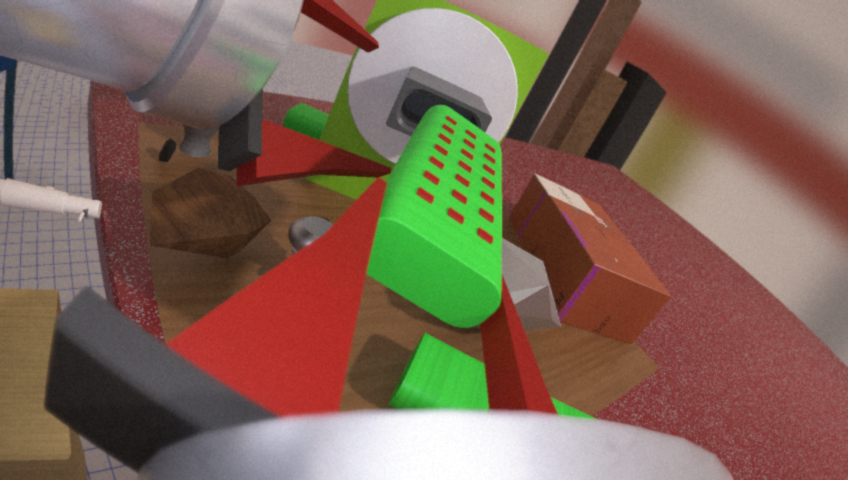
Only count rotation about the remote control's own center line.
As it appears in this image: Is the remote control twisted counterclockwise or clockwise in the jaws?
counterclockwise
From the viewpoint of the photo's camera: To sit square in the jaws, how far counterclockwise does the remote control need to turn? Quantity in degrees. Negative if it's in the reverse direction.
-8
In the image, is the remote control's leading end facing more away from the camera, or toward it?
away
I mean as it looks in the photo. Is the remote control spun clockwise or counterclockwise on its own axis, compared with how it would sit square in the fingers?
counterclockwise
